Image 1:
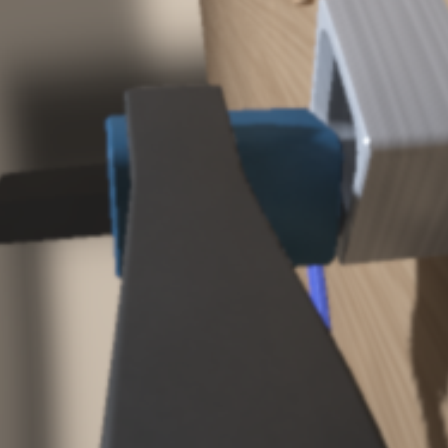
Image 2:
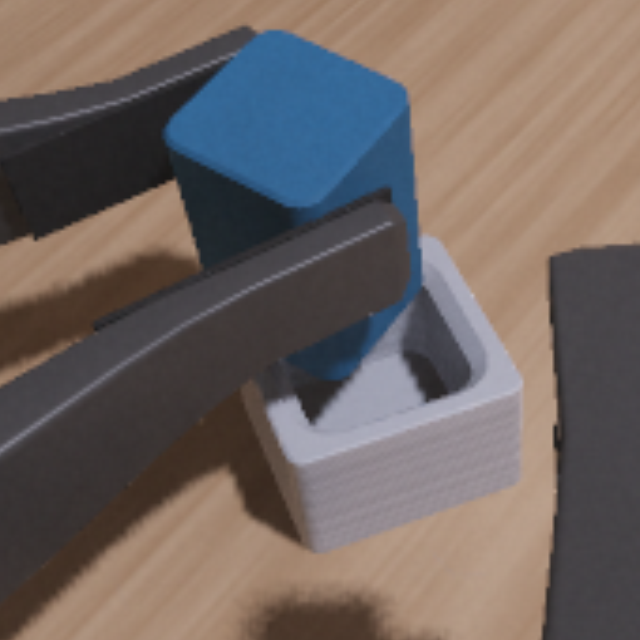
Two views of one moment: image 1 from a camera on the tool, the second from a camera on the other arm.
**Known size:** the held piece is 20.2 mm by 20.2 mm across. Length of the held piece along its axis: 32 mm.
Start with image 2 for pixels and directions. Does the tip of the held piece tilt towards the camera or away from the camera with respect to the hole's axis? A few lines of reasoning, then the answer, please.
If it were straight, the held piece would be seen about 45° from end-on
It's seen about 38° from end-on
Its rear end leans 45 - 38 = 7° towards the camera, so its tip points away from the camera
Answer: away
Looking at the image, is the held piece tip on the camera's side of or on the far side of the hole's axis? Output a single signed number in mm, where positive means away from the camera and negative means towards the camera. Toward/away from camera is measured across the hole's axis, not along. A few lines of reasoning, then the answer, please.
Image 2: tip at [320, 298], hole at [367, 340]
Image 1: tip at [320, 183], hole at [332, 133]
Let g be the gap along the axis, d the offset away from image 2's camera, and s the offset to the right in image 2
s ≈ -5.0 mm
In image 2 it looks 5.9 mm out along the axis: 0.68 g + 0.73 d + 0.02 s = 5.9
In image 1 it looks 2.4 mm out along the axis: 0.98 g + 0.18 d + 0.08 s = 2.4
Solving: g = 1.6 mm, d = 6.7 mm
Answer: 6.7
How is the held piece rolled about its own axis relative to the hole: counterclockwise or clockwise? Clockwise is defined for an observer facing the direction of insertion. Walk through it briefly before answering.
Across its tip, its midline runs from [258, 266] to [383, 331]
Matched to the hole, that would run from [294, 243] to [347, 355]
So it's rolled about 34° counterclockwise
Answer: counterclockwise
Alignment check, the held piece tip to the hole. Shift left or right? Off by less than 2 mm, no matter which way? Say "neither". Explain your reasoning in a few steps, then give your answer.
Tip at [320, 298], hole at [367, 340]
Gap along the axis ≈ 1.7 mm
Pushed straight in, it lands at [321, 307]
Its miss has a component of 41.1 px left
Scale that way ≈ 8.14 px/mm
Offset = 41.1 / 8.14 = 5.0 mm
Answer: right
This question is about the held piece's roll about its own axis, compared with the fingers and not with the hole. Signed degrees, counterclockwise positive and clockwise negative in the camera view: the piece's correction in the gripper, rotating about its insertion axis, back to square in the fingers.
-26°
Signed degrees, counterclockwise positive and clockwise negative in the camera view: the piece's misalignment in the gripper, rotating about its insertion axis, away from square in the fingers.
26°
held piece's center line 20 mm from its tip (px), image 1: [191, 190]
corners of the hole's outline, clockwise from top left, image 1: [323, 31], [356, 144], [337, 232], [314, 125]
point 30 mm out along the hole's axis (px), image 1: [129, 151]
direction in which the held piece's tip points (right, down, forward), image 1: [1.00, -0.06, -0.05]
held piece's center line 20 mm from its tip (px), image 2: [300, 188]
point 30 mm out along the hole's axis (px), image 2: [344, 146]
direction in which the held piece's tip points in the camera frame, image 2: [0.03, 0.52, 0.85]
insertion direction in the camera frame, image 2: [0.03, 0.62, 0.78]
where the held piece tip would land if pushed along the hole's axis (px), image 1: [331, 182]
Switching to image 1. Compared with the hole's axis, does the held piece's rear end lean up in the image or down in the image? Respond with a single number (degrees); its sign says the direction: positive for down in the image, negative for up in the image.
-2
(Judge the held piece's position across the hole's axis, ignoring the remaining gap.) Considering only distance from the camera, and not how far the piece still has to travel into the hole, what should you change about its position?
Move it closer to the camera
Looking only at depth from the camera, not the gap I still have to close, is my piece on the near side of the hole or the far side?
It's on the far side.
